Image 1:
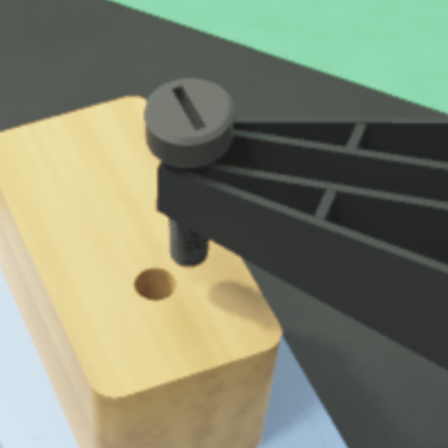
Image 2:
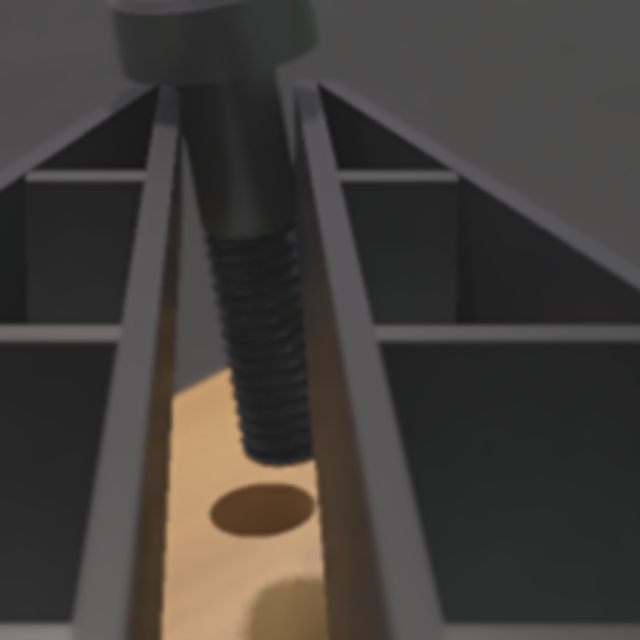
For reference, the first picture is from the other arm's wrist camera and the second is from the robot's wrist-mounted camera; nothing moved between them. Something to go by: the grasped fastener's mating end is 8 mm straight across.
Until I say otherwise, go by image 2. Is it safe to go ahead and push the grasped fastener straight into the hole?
No. Tilt the grasped fastener's upper end 4° right, pivoting on its bottom. Shift the grasped fastener 3 mm left and 6 mm farther from the camera. Then slide it straight in.
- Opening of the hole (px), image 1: (155, 284)
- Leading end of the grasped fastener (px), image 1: (189, 252)
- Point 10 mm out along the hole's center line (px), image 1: (156, 250)
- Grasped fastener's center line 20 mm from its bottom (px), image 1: (188, 182)
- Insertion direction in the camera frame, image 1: [0.03, 0.50, 0.86]
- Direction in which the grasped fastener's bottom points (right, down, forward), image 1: [0.08, 0.46, 0.89]
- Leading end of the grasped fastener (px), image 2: (292, 444)
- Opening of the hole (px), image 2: (262, 509)
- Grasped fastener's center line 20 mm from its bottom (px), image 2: (248, 202)
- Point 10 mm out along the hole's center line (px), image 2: (250, 396)
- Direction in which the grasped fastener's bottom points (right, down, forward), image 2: [0.17, 0.97, 0.18]
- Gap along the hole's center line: 8 mm
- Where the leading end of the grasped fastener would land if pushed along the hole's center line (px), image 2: (302, 543)
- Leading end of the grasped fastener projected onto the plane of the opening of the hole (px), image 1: (187, 281)
